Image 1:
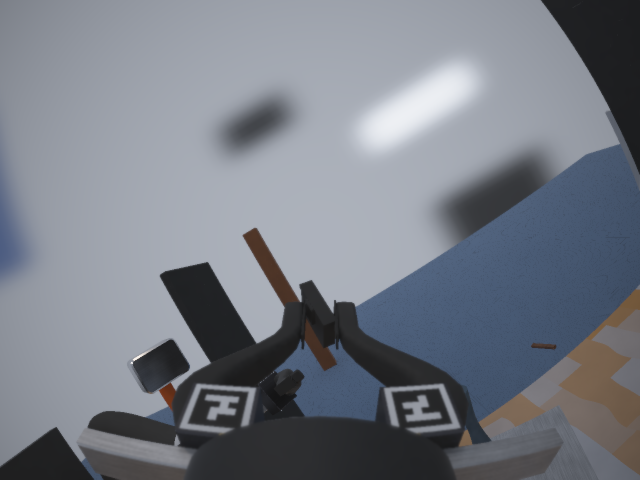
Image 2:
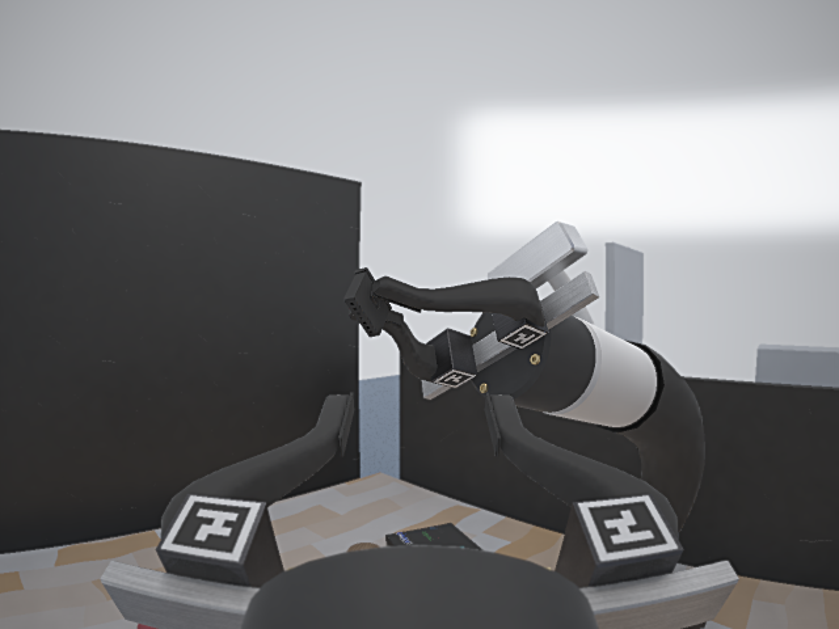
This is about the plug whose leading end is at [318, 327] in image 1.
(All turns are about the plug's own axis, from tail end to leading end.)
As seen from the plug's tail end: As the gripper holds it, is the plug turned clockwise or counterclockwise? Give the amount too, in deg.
26 deg counterclockwise

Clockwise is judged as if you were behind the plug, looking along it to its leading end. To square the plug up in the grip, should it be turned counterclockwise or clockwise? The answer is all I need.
Clockwise

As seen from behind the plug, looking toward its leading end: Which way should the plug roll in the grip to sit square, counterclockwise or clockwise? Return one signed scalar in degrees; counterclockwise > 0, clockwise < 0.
-26
